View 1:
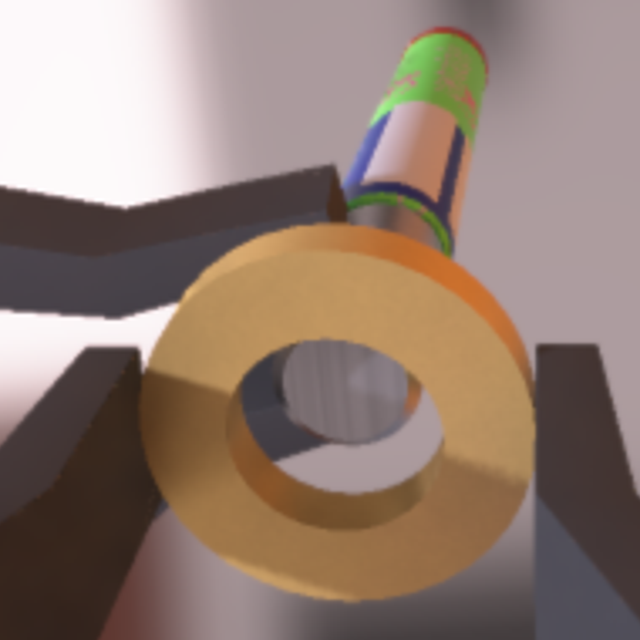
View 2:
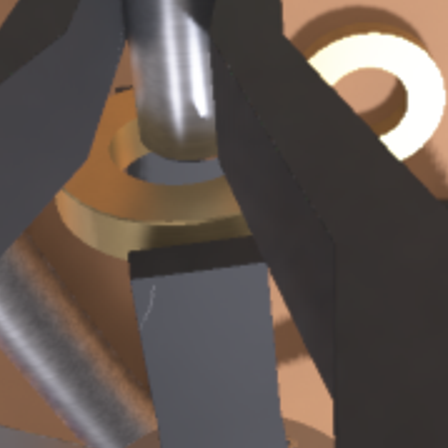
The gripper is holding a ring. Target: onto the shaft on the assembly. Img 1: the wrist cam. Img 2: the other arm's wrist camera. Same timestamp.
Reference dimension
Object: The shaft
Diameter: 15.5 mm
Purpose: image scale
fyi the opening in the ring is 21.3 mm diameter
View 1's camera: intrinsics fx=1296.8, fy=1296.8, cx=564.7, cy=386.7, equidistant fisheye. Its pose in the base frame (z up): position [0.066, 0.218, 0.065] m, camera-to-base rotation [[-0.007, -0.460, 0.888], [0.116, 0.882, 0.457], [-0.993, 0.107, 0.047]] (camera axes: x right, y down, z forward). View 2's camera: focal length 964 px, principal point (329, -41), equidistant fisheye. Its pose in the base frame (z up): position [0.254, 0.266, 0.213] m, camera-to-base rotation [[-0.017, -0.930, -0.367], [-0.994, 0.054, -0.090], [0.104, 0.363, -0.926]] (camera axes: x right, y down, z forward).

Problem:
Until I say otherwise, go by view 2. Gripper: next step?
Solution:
It's lined up and straight, so push it straight on.
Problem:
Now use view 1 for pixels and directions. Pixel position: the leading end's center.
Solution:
(343, 403)
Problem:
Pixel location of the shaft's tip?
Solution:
(344, 385)
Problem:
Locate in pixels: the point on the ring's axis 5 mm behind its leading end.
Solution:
(336, 428)
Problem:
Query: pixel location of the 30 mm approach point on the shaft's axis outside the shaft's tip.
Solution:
(295, 556)
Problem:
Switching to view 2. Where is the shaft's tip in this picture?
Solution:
(193, 138)
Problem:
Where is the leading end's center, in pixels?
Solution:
(181, 143)
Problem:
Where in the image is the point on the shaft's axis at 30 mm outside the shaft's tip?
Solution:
(211, 293)
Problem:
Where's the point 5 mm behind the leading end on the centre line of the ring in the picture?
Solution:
(184, 171)
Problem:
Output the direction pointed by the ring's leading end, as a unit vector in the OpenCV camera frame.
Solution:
[-0.01, -0.93, -0.37]
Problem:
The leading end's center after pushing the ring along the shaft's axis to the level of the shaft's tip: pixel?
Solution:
(181, 140)
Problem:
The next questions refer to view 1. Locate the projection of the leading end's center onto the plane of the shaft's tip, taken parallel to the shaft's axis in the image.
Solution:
(344, 401)
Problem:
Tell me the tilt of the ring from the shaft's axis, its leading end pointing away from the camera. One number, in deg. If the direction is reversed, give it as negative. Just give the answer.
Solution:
-1
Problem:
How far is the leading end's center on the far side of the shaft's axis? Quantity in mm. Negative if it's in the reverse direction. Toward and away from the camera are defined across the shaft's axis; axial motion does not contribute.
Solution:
1.8
